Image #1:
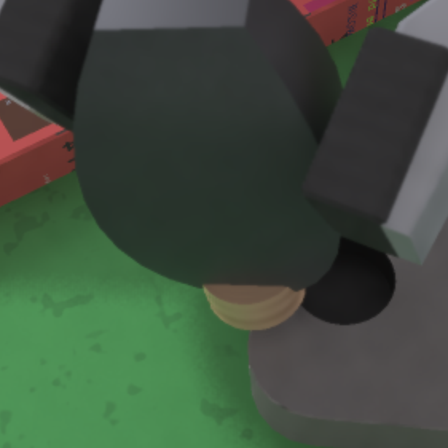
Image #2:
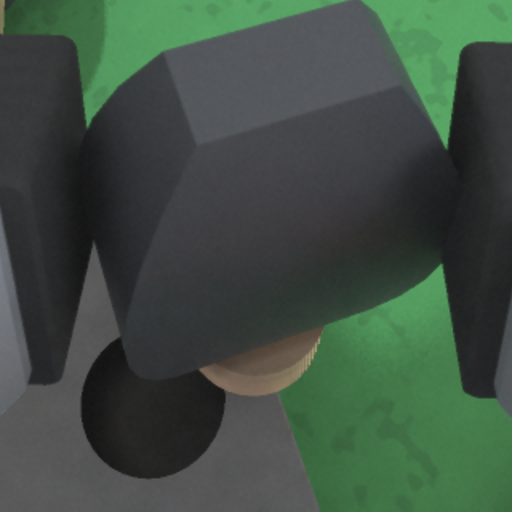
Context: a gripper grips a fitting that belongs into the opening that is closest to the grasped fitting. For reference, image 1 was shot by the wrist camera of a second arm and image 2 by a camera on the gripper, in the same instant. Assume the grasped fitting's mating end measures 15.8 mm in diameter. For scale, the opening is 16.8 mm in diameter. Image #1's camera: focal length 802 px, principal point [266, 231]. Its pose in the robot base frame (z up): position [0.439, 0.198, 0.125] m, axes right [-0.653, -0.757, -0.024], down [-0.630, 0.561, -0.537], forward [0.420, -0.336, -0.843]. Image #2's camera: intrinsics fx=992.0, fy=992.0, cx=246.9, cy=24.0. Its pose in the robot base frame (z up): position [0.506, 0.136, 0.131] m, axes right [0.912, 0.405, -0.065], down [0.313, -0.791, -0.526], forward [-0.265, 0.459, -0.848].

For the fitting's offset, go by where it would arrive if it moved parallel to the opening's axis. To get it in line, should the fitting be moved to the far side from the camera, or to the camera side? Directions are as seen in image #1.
To the far side from the camera, 3 mm.
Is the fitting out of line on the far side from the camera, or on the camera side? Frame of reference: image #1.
On the camera side, 3 mm.
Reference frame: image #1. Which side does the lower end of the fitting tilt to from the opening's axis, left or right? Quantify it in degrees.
6 deg right
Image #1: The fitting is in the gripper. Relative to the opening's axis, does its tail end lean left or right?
Left
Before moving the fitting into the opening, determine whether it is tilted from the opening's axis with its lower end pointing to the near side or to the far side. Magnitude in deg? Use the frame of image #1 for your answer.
0 deg
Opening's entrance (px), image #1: [343, 277]
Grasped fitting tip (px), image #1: [256, 286]
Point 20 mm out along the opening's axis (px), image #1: [351, 206]
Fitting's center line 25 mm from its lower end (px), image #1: [230, 195]
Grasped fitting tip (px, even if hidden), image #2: [252, 327]
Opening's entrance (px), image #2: [152, 399]
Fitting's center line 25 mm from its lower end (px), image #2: [261, 248]
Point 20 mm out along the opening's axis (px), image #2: [122, 357]
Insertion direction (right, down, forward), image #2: [0.07, 0.53, 0.85]
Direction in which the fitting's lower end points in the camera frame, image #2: [-0.03, 0.56, 0.83]
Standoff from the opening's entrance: 1 mm
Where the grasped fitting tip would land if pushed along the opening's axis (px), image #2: [252, 329]
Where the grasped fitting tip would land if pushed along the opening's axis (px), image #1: [257, 289]
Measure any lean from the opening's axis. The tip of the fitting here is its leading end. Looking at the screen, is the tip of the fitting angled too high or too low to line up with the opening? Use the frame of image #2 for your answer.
Too low
